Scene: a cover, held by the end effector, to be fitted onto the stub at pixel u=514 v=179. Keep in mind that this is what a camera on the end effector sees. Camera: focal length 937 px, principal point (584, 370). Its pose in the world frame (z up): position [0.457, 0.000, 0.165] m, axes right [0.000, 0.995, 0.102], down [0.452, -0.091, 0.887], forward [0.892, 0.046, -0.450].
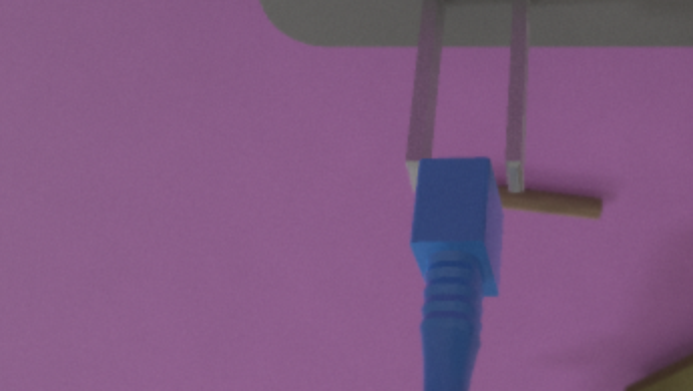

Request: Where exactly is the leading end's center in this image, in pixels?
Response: (463, 188)
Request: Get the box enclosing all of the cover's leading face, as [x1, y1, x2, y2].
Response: [418, 155, 504, 218]
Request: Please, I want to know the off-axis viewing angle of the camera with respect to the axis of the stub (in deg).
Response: 52°
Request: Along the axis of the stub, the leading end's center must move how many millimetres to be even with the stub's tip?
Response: 2 mm
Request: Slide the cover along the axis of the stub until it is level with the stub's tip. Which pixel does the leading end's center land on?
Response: (464, 177)
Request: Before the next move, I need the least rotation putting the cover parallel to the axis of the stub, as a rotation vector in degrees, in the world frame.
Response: [-1, -1, 0]
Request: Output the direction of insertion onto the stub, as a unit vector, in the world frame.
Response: [0.00, 0.10, -0.99]
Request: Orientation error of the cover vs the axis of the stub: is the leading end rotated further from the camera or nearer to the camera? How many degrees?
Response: Nearer, 1°
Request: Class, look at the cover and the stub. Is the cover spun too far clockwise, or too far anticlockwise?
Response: anticlockwise
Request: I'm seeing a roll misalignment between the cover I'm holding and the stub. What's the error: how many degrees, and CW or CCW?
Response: 3° CCW
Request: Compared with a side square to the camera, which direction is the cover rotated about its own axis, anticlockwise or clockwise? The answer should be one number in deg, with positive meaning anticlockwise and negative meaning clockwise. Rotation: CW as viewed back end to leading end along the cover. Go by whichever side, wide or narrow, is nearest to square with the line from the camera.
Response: +13
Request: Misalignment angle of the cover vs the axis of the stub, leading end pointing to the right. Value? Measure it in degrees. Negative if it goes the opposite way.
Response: +1
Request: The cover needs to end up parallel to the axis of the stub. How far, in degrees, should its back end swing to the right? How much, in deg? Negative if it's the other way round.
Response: +1
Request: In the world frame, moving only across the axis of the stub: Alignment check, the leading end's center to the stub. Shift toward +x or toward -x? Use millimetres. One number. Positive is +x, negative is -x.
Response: +1
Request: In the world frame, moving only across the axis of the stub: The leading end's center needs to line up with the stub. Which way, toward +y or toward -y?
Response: +y
